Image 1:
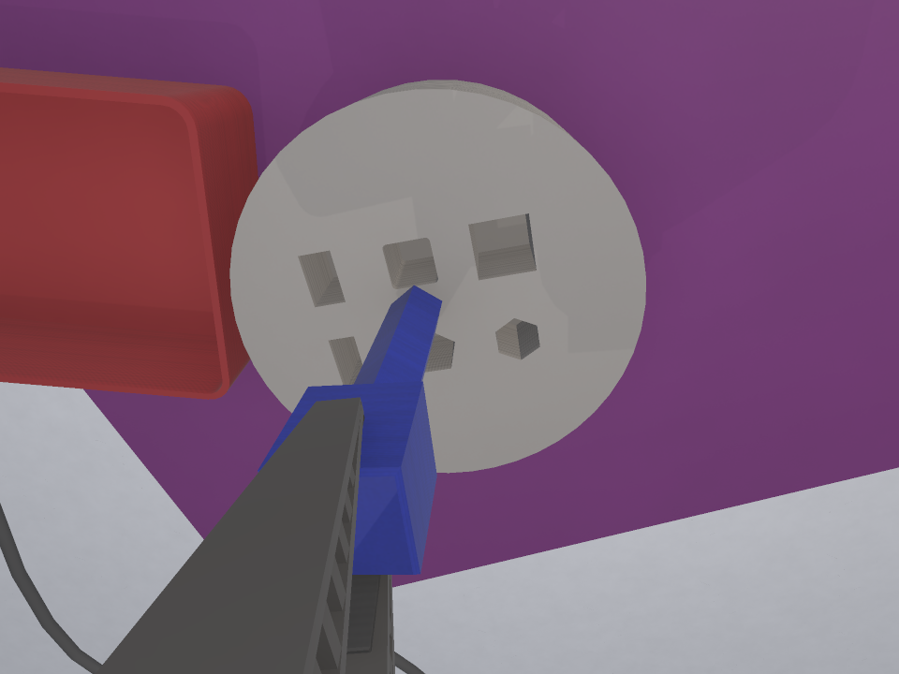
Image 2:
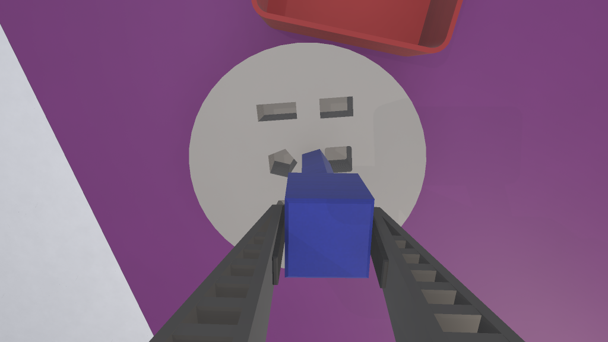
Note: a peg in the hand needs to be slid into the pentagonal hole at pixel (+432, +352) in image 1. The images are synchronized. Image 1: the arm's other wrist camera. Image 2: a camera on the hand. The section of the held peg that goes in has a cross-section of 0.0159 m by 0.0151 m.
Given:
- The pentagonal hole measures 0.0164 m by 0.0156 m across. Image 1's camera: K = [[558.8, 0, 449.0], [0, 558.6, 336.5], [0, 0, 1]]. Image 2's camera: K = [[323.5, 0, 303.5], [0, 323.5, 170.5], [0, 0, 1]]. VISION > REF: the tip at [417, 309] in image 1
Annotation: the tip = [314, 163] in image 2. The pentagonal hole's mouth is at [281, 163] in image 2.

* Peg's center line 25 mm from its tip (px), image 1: [404, 347]
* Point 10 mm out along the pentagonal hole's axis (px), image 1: [429, 368]
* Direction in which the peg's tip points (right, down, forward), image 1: [0.09, -0.45, 0.89]
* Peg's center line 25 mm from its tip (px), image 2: [316, 175]
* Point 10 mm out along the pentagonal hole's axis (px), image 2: [280, 169]
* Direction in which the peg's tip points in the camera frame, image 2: [-0.01, -0.25, 0.97]
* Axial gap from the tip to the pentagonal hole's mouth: 4.6 mm
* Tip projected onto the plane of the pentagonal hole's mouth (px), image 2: [314, 161]
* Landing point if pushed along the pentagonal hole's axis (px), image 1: [419, 303]

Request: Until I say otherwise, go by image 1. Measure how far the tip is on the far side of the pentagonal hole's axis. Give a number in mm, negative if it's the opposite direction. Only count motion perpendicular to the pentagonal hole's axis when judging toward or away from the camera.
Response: -16.5

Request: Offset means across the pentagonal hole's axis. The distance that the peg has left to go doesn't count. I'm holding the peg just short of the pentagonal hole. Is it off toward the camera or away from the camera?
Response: It's off toward the camera.

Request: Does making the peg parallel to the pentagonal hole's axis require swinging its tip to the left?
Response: Yes

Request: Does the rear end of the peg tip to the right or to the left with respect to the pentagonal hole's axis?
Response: Left

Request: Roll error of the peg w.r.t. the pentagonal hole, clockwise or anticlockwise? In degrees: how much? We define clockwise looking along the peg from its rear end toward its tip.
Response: 5° clockwise

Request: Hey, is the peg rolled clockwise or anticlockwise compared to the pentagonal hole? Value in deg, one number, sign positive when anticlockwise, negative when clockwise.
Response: -5
